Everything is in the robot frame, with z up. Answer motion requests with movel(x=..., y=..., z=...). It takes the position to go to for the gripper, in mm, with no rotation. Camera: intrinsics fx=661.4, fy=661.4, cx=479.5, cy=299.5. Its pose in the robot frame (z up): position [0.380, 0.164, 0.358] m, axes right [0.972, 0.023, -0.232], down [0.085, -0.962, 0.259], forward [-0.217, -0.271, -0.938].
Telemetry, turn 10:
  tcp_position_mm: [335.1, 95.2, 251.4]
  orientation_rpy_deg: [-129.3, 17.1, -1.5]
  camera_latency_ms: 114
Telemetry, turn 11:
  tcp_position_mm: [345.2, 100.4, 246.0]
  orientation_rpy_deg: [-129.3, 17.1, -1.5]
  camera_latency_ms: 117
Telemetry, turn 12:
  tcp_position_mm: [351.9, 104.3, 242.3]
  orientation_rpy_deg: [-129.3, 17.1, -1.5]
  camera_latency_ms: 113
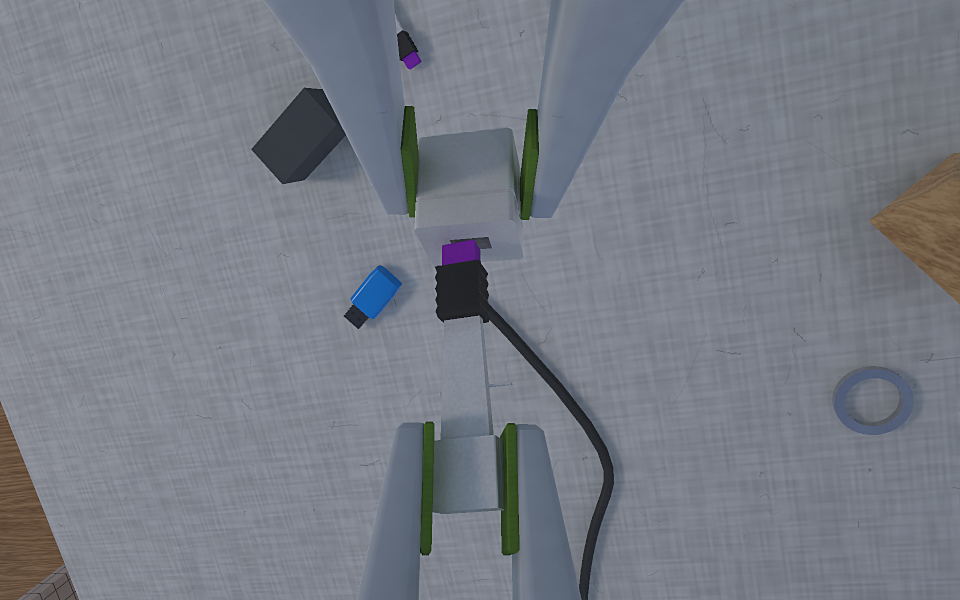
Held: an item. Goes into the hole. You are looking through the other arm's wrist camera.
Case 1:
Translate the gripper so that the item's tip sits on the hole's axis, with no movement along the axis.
movel(x=354.1, y=104.6, z=242.1)

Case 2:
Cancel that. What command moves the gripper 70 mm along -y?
movel(x=351.9, y=34.3, z=242.3)

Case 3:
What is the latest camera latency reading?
113 ms

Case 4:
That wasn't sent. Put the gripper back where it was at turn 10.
movel(x=335.1, y=95.2, z=251.4)
